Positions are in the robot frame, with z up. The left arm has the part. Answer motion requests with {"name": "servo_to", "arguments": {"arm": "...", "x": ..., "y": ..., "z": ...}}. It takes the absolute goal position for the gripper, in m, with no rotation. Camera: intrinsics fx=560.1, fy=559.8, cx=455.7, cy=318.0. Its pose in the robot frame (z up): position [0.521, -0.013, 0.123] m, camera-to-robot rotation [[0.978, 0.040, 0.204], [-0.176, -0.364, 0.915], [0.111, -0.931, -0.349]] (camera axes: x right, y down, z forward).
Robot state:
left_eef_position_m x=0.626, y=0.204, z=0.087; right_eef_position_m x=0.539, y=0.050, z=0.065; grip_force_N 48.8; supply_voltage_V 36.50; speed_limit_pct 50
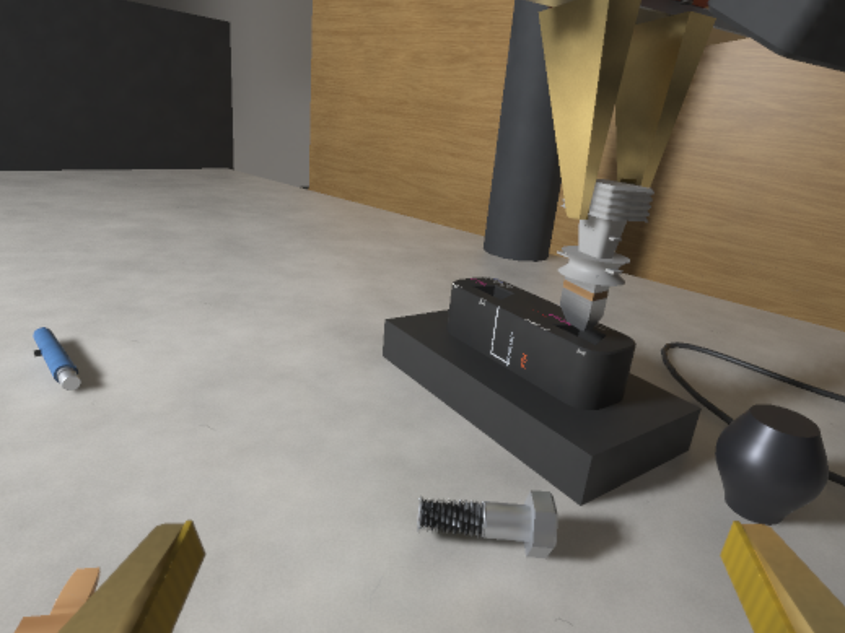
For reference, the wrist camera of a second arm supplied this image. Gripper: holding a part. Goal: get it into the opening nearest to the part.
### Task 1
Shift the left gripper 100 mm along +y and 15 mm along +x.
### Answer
{"name": "servo_to", "arguments": {"arm": "left", "x": 0.641, "y": 0.304, "z": 0.087}}
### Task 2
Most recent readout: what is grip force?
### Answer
48.8 N
